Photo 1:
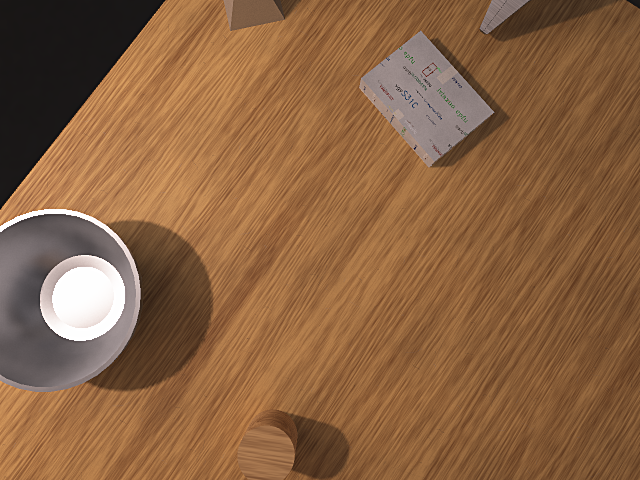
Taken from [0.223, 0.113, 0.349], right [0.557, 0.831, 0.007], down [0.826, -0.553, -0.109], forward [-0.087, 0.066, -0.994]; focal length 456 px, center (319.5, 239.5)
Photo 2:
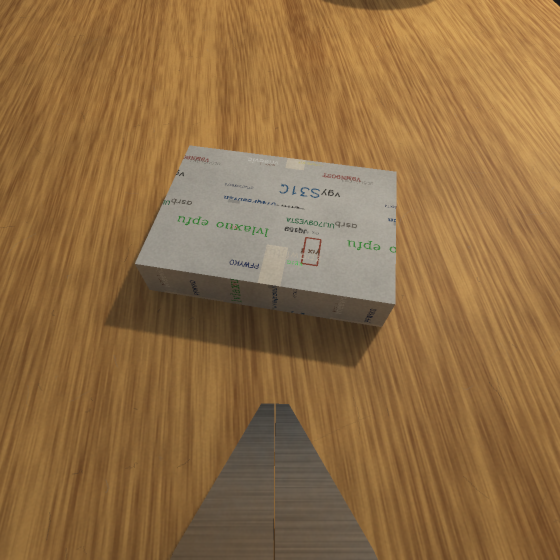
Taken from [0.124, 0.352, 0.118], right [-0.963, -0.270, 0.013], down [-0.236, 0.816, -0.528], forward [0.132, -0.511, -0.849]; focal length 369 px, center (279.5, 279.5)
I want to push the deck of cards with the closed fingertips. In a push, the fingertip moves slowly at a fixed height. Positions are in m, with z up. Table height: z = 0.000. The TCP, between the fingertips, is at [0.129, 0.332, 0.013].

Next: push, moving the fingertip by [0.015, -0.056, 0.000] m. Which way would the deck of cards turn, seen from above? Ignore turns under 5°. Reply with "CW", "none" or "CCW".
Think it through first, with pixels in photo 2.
The push goes from [274, 418] to [277, 247].
In photo 2, it goes mostly up.
The center of mass is at [277, 228]. Projected to the push's height, it's at [277, 221].
The push's line passes through the center of mass.
Pushing up, through the center of mass, slides it with almost no turn.
Answer: none

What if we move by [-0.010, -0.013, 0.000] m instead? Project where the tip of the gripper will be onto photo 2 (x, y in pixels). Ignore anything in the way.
[322, 382]
